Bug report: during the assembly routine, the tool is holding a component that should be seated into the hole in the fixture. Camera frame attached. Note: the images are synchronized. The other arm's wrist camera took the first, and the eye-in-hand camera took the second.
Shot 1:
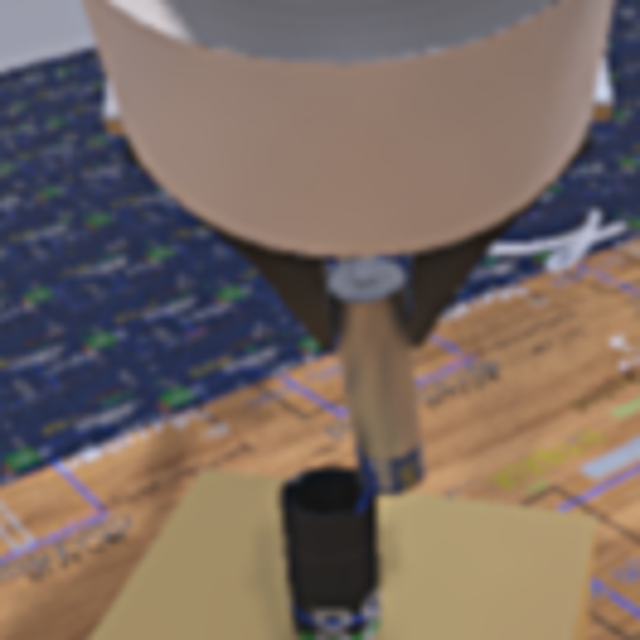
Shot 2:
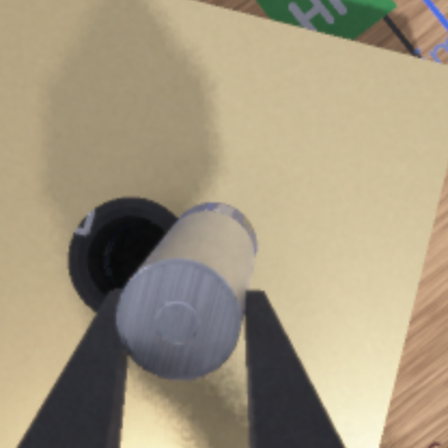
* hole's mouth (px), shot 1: (327, 490)
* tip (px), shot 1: (392, 473)
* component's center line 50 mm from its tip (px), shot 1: (372, 328)
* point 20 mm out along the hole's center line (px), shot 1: (323, 428)
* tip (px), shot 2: (213, 245)
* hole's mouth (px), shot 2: (130, 259)
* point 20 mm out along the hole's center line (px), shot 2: (120, 259)
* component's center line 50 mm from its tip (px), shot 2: (188, 298)
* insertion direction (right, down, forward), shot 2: [0.02, 0.09, 1.00]
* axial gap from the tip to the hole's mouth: 3.2 mm
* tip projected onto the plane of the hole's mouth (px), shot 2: (213, 245)
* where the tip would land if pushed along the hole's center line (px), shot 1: (392, 482)

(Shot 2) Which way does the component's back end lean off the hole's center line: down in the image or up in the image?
down

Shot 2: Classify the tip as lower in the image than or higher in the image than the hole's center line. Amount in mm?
higher, 3.0 mm

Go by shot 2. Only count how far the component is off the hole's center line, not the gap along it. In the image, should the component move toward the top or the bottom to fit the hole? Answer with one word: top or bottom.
bottom

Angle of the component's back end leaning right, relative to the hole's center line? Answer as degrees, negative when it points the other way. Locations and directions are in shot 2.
-4

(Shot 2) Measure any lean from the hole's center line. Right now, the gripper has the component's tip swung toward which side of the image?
Right
